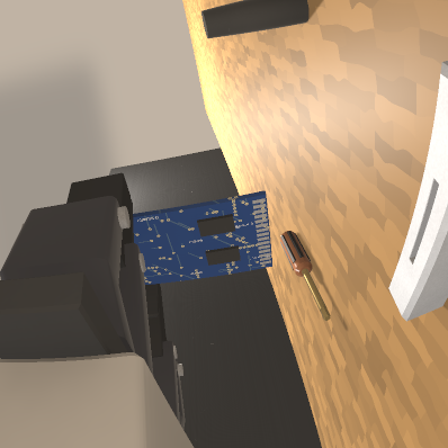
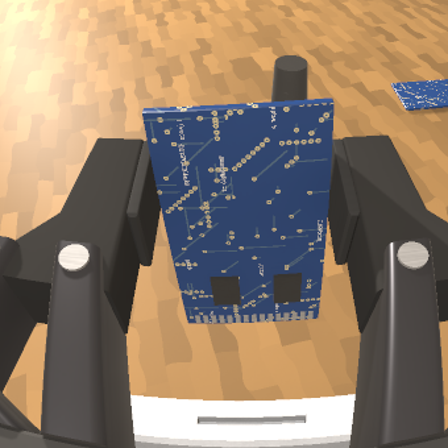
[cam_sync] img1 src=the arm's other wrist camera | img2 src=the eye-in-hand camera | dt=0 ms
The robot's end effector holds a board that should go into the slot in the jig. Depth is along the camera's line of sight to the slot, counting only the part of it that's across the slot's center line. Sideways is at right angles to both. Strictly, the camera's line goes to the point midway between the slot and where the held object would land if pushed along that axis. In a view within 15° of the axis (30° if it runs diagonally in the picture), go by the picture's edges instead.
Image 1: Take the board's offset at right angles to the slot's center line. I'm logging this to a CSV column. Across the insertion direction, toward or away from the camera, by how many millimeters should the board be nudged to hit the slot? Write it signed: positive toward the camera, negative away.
9.6

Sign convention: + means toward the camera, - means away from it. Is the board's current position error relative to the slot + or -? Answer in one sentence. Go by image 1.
The error is -.

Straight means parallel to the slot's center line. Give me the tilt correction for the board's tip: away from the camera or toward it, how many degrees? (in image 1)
Away from the camera, 5°

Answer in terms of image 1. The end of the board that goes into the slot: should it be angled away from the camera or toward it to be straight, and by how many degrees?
Away from the camera, 5°

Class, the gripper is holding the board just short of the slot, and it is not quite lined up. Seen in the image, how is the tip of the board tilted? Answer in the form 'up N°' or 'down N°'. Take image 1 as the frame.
down 2°

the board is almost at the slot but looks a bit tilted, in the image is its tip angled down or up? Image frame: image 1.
its tip is angled down.

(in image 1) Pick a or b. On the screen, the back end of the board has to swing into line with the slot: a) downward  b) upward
a

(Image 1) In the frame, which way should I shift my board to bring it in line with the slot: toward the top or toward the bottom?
bottom
